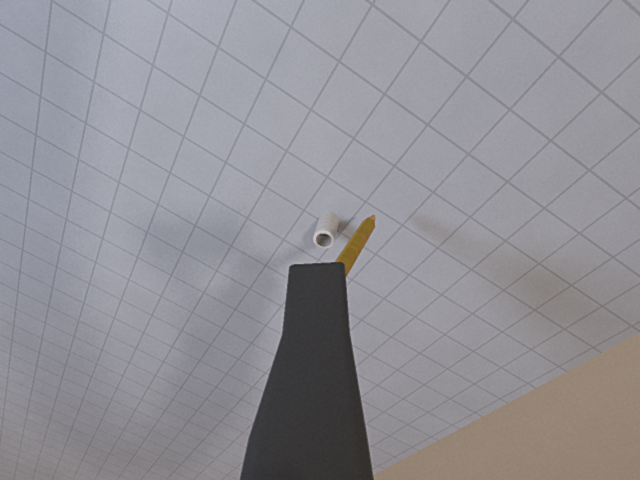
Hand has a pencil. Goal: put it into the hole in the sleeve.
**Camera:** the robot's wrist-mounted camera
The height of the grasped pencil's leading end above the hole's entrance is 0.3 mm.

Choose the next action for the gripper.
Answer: Swing the pencil's tail end 12 degrees to the right and 9 degrees away from the viewer, pivoting on its leading end. Shift the pencil 29.6 mm to the left and 25.7 mm away from the viewer. Then slide it straight in.
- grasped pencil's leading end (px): x=375, y=214
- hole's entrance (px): x=323, y=240
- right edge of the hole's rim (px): x=331, y=241
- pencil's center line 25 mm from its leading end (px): x=366, y=228
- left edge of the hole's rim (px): x=315, y=238
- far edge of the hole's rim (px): x=322, y=246
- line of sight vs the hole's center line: 34 degrees
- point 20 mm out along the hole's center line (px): x=319, y=257
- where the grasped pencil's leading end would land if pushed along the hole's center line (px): x=375, y=214
